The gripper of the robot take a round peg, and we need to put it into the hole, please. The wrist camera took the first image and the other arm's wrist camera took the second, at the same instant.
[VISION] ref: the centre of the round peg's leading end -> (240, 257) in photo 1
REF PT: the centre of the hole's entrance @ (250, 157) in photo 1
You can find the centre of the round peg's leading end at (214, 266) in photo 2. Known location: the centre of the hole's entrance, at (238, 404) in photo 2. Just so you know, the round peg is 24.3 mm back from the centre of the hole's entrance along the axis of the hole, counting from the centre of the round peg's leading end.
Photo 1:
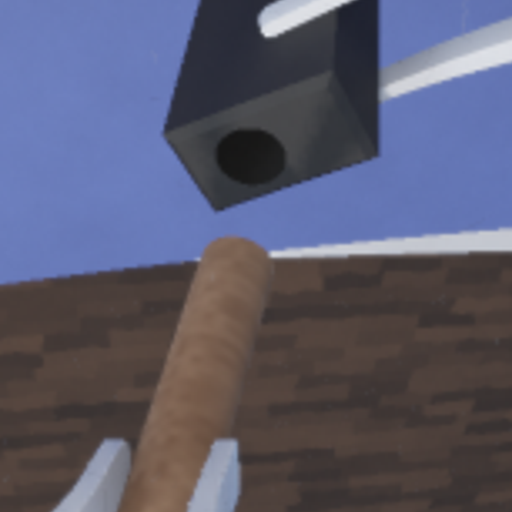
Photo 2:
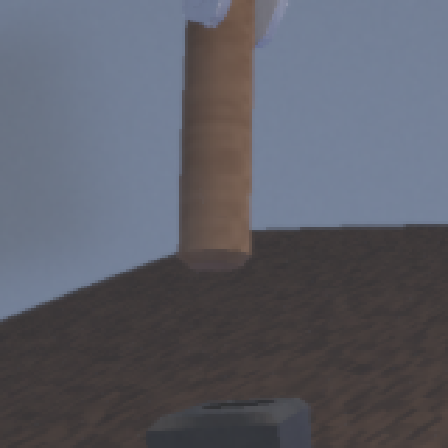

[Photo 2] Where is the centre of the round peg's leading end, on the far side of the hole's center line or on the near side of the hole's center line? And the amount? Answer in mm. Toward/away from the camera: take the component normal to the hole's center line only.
1.7 mm to the far side
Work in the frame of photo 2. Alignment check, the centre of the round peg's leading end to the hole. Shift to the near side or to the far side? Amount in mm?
1.7 mm to the near side
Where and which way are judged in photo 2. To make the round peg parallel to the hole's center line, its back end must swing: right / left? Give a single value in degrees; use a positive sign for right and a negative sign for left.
-3.6
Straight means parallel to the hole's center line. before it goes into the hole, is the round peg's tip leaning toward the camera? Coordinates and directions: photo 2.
yes
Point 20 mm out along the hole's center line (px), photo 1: (240, 226)
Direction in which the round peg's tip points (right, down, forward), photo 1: [0.16, -0.76, 0.63]
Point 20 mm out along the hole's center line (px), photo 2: (231, 289)
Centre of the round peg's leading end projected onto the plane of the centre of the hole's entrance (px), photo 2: (223, 405)
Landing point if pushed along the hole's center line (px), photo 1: (253, 170)
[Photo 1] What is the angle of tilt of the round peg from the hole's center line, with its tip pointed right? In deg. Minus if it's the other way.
6.0
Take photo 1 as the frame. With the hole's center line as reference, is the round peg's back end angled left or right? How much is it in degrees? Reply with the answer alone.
6.0 deg left
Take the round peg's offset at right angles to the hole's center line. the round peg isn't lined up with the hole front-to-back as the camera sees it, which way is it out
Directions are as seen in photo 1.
back, away from the camera
